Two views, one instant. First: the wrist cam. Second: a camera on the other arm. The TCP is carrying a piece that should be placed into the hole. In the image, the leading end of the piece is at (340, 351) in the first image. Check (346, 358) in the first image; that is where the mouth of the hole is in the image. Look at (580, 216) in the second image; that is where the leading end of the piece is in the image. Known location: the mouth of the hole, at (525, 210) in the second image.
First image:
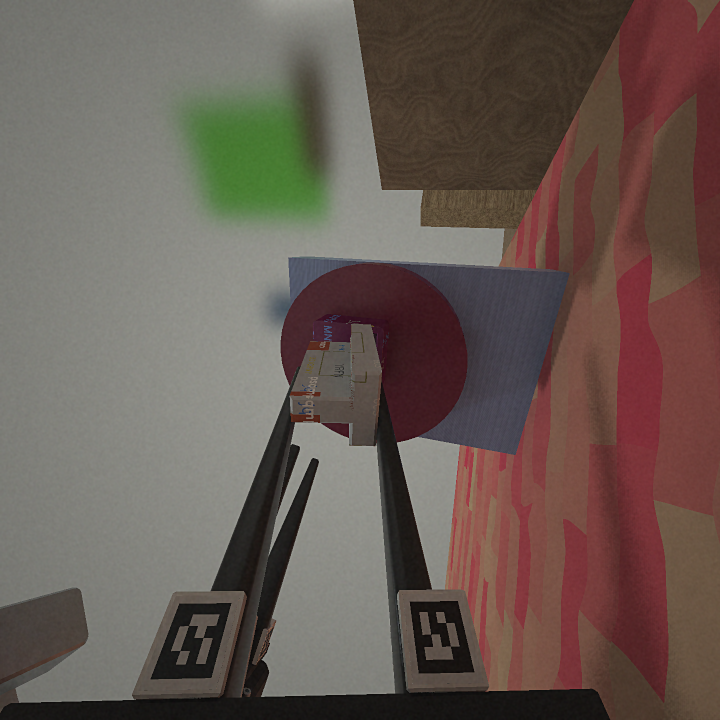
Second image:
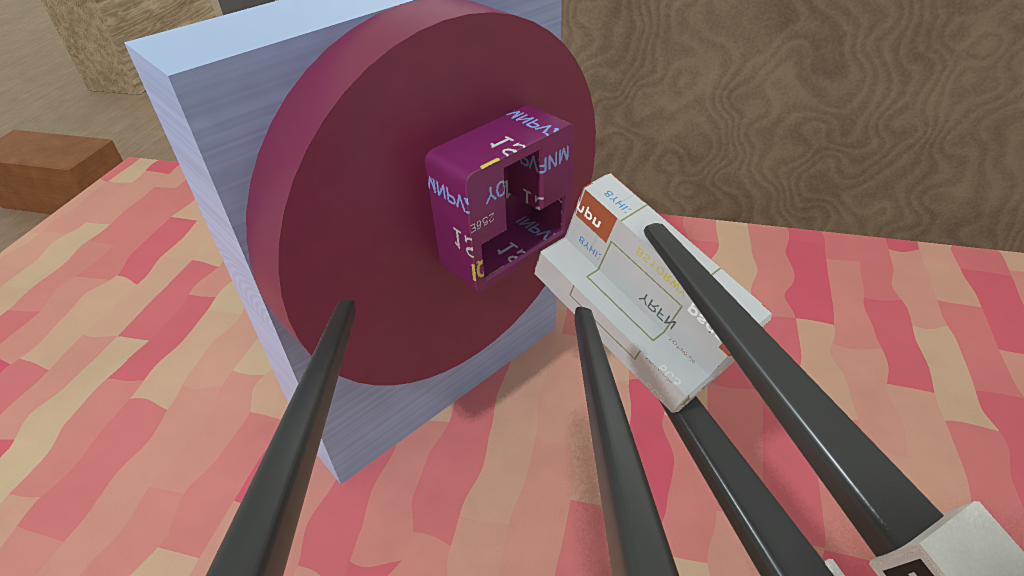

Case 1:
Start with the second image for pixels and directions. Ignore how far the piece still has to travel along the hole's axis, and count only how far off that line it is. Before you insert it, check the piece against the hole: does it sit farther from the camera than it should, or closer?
Farther
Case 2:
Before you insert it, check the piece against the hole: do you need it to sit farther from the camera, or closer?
Closer
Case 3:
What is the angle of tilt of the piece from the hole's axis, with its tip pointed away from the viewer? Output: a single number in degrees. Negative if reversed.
-11
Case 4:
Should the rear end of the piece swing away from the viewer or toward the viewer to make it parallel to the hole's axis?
toward
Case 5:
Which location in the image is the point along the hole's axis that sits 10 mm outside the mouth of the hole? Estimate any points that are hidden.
(545, 221)
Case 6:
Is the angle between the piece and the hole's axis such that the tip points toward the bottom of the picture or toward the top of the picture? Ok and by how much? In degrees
up, 13°
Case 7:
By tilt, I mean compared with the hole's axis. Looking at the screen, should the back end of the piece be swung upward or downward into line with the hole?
upward
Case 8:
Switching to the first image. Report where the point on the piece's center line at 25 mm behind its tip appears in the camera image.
(338, 367)
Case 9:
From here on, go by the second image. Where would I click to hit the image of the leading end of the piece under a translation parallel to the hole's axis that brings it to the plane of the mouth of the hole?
(547, 198)
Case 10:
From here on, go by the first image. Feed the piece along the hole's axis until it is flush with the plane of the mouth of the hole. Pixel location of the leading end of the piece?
(347, 343)
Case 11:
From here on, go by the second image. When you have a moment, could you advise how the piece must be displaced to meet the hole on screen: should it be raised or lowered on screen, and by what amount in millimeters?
Lowered, 8 mm
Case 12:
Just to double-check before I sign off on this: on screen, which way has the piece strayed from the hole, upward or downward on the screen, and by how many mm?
Upward, 8 mm
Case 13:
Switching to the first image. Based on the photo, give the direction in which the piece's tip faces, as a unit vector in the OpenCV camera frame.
[-0.03, -0.39, 0.92]
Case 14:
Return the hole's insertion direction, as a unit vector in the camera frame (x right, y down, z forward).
[0.25, -0.35, 0.90]
